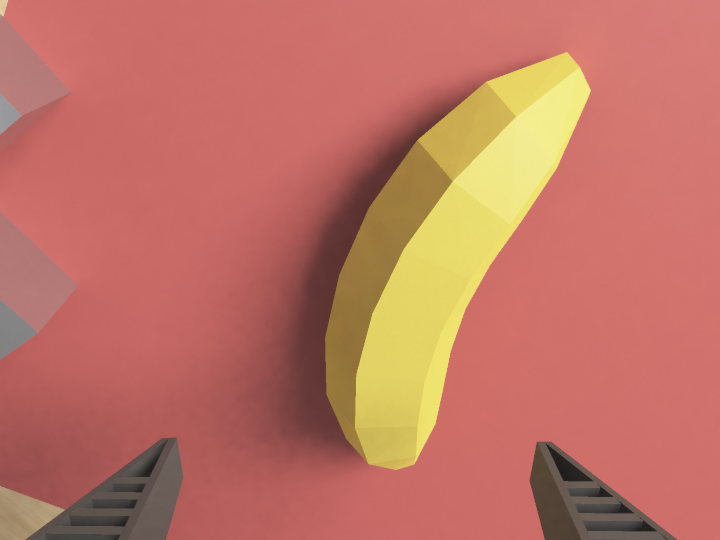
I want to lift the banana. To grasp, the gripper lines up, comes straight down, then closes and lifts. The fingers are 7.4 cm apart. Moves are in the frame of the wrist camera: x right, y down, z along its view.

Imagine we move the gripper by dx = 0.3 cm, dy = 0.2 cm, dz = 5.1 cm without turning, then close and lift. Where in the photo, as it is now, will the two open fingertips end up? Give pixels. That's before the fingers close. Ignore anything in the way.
[243, 411] and [495, 413]

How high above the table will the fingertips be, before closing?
1.0 cm

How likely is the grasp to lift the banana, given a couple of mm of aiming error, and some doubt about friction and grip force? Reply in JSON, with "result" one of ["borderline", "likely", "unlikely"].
{"result": "likely"}
